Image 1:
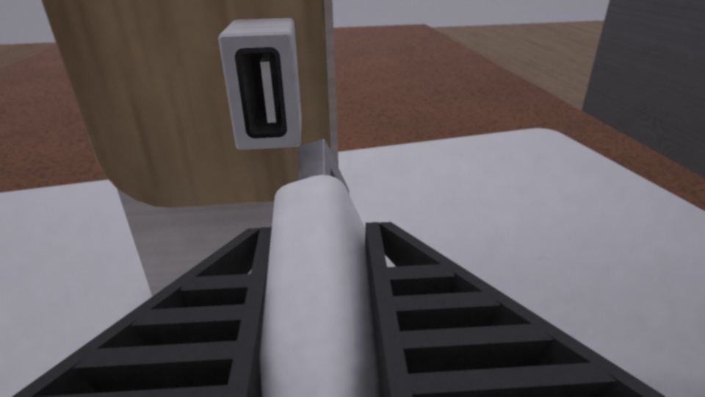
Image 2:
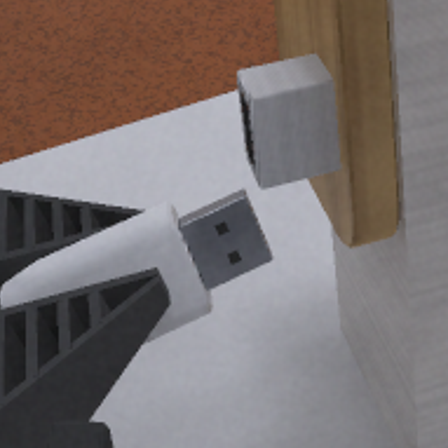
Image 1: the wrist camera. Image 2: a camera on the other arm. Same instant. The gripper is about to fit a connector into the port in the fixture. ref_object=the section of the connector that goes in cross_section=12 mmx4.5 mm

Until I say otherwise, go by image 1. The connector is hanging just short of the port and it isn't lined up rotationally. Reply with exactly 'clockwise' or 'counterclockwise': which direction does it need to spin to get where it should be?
clockwise
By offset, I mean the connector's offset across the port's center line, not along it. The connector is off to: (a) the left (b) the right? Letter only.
b
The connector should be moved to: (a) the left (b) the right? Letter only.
a
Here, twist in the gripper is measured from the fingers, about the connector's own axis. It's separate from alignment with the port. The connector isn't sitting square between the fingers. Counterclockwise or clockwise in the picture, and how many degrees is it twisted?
Counterclockwise, 19°
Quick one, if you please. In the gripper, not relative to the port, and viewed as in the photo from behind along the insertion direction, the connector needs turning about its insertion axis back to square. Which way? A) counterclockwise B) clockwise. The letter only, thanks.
B
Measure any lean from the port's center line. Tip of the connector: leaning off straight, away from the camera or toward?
Toward
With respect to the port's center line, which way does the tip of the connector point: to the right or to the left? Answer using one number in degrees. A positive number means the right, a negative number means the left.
0
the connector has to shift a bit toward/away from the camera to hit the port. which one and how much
toward, 11.2 mm
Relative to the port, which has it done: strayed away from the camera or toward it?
away
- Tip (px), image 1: (325, 168)
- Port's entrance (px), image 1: (262, 95)
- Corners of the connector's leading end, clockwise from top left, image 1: (298, 145), (324, 137), (349, 189), (325, 196)
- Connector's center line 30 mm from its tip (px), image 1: (329, 333)
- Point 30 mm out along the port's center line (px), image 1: (236, 186)
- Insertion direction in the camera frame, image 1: [-0.10, -0.50, 0.86]
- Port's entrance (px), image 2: (248, 130)
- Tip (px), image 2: (259, 223)
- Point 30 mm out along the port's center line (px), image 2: (69, 172)
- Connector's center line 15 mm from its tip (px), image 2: (175, 262)
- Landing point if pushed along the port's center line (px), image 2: (268, 221)
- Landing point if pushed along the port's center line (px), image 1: (324, 164)
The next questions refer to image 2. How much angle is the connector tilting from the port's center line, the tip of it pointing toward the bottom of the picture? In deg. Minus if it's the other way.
-10
